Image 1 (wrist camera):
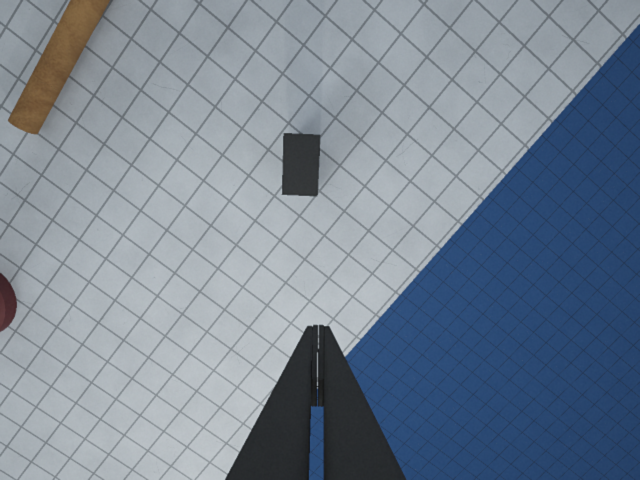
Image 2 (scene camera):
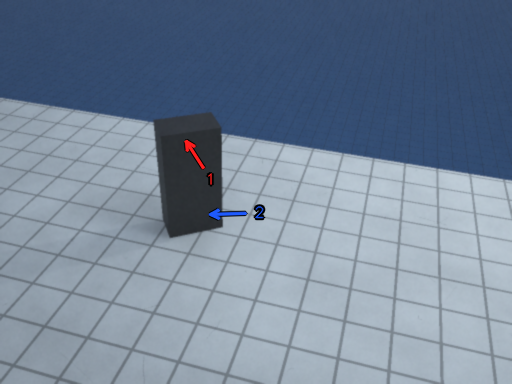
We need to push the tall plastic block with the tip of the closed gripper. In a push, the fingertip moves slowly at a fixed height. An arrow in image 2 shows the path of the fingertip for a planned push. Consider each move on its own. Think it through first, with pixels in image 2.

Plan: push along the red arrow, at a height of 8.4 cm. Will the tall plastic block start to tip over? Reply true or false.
Center of mass: [190, 176]
Path: [203, 167] to [186, 141]
The push is 8.4 cm up, and the edge of the base is 1.5 cm past the center of mass.
Tipping takes table friction over about 0.2, and most tables have more.
Answer: true

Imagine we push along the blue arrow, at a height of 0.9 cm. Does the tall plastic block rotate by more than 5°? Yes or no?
Center of mass: [190, 176]
Path: [245, 213] to [210, 214]
Looking along the push, its line passes 0.1 cm right of the center of mass.
That leaves almost no lever to turn it.
Answer: No
